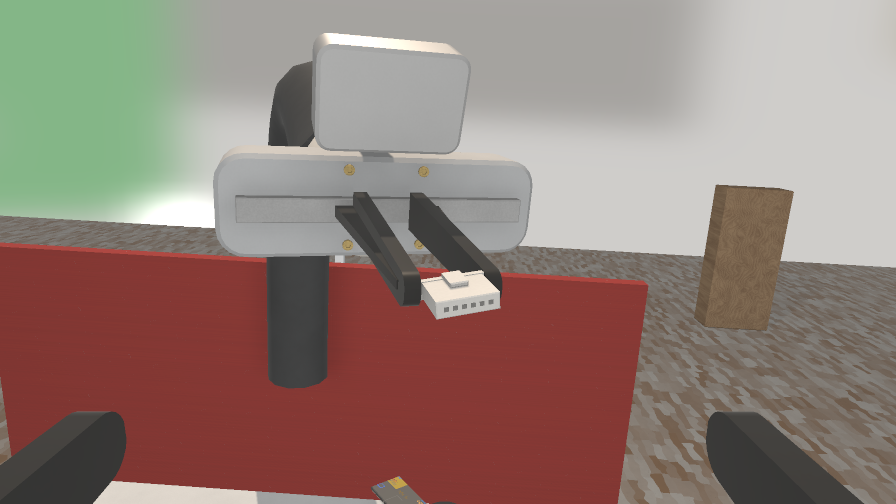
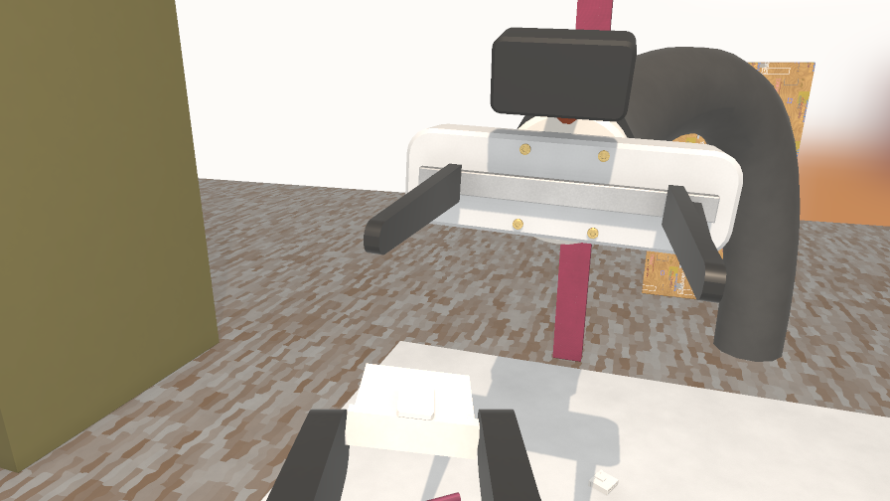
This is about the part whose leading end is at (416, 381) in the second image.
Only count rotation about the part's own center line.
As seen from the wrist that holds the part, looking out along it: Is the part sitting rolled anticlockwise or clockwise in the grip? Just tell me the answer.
clockwise
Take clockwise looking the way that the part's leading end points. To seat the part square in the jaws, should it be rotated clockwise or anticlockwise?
anticlockwise
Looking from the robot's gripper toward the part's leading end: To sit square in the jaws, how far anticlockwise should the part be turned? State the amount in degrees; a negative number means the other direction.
7
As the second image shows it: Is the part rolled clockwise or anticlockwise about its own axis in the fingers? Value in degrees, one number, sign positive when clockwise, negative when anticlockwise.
7
